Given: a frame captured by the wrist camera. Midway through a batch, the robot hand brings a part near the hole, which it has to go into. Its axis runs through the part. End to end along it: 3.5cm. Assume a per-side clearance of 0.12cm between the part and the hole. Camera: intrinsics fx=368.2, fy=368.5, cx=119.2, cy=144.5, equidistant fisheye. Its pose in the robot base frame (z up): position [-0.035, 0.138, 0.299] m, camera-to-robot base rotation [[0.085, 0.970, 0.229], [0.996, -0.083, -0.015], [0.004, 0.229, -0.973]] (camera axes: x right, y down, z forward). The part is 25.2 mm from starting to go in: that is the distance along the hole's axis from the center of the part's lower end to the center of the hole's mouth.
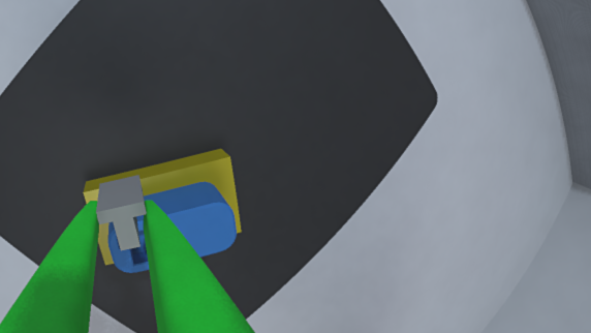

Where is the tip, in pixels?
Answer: (123, 197)
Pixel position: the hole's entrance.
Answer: (138, 248)
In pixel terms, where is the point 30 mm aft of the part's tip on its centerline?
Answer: (125, 223)
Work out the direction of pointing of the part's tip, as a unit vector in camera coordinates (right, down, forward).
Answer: [0.00, -0.23, 0.97]
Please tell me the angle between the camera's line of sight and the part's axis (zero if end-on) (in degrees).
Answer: 21 degrees
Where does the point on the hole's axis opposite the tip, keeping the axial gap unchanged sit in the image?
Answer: (140, 270)
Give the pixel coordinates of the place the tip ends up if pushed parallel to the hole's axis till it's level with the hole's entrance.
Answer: (123, 181)
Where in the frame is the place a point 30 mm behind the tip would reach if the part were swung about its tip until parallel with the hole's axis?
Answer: (125, 223)
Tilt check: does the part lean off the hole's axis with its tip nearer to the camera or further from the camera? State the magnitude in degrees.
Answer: 0 degrees
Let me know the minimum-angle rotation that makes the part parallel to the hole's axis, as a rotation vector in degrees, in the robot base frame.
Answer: [0, 0, 0]
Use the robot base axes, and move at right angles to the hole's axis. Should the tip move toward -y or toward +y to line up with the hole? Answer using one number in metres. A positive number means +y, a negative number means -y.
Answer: +0.006
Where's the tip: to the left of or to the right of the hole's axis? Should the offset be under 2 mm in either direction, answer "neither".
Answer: left
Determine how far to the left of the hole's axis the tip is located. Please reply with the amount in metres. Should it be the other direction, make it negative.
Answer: +0.006
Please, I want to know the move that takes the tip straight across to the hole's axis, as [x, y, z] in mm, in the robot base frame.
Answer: [44.3, 5.8, 0.0]
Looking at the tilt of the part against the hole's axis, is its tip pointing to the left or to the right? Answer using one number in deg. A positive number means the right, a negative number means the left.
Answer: 0
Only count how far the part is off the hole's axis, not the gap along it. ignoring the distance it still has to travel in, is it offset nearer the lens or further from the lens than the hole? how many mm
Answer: nearer the lens, 44 mm
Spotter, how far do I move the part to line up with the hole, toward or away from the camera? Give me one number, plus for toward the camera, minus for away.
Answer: -44 mm
